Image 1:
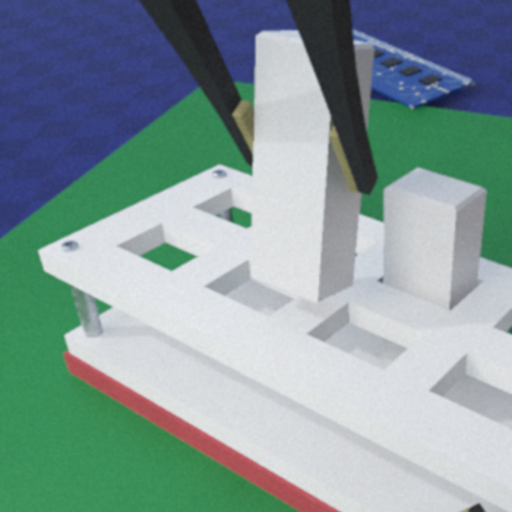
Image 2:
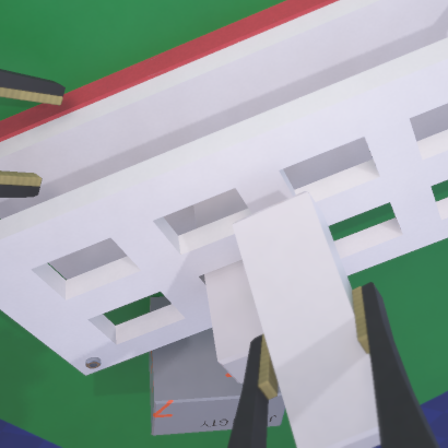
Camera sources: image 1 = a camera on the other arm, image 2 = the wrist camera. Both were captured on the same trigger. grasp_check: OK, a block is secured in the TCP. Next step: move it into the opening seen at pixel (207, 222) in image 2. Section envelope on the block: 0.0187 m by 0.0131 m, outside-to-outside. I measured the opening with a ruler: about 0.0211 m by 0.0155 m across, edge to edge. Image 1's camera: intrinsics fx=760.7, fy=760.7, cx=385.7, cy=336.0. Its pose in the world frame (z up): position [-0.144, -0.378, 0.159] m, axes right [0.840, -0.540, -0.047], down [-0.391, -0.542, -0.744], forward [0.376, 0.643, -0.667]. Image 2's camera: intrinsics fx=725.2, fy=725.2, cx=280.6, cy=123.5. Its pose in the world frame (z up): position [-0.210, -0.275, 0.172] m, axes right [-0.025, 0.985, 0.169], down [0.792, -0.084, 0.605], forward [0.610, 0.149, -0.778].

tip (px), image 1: (302, 284)
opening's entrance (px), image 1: (365, 333)
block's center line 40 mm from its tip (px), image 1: (312, 101)
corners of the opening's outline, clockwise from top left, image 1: (305, 334), (348, 301), (424, 333), (383, 370)
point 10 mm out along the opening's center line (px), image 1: (365, 296)
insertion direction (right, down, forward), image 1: [-0.01, 0.80, 0.60]
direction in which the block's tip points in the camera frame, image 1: [-0.10, 0.89, 0.45]
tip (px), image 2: (277, 216)
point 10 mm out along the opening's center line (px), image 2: (212, 256)
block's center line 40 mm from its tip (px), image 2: (335, 385)
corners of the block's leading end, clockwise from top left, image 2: (235, 221), (304, 191), (318, 211), (253, 239)
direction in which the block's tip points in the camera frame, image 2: [-0.29, -0.77, 0.56]
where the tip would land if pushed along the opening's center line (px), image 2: (272, 195)
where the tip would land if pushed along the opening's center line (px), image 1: (303, 308)

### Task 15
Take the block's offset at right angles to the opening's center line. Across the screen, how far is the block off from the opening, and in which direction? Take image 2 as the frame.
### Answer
16.6 mm to the right

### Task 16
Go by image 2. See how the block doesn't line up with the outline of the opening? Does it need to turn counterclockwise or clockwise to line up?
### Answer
clockwise

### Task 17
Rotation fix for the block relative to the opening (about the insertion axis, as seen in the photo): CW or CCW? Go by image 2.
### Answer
CW

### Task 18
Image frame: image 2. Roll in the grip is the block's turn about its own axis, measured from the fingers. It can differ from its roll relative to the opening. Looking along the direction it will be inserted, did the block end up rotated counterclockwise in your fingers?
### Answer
No

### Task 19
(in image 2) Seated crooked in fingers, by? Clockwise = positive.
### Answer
+7.2°

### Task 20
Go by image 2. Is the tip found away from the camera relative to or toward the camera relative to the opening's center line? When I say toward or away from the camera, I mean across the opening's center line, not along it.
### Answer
toward

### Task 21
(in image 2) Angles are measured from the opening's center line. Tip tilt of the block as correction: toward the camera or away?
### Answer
As correction, the tip should be tilted 10.6° away from the camera.

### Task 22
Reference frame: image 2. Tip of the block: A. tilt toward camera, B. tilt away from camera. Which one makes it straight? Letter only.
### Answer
B

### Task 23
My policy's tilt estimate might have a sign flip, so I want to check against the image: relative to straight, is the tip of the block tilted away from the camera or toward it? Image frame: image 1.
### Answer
The tip is tilted toward the camera.

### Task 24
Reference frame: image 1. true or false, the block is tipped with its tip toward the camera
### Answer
true

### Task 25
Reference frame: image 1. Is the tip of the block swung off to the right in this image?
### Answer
No.

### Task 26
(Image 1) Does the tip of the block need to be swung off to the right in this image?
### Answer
Yes.
